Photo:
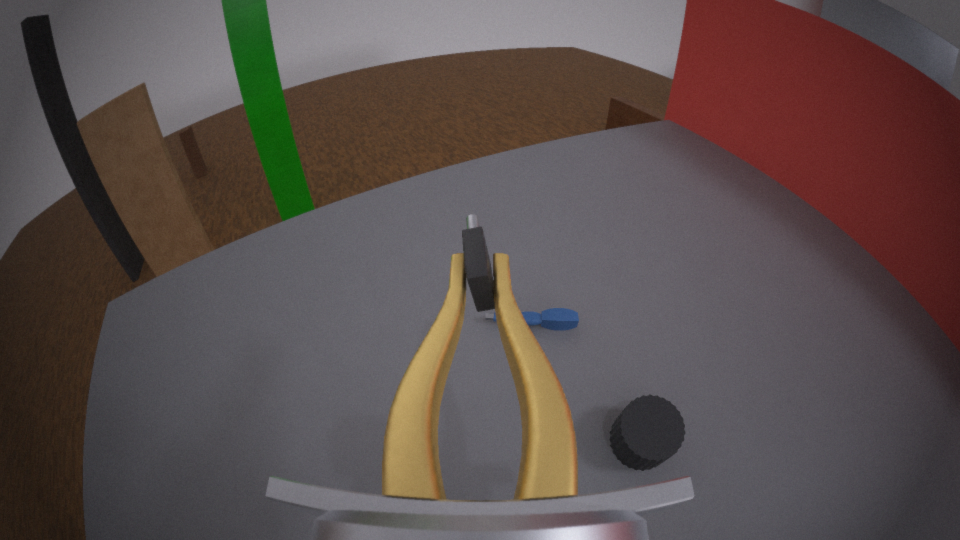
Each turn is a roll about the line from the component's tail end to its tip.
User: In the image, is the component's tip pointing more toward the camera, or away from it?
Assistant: away

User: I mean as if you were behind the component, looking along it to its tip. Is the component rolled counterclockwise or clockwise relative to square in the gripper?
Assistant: counterclockwise
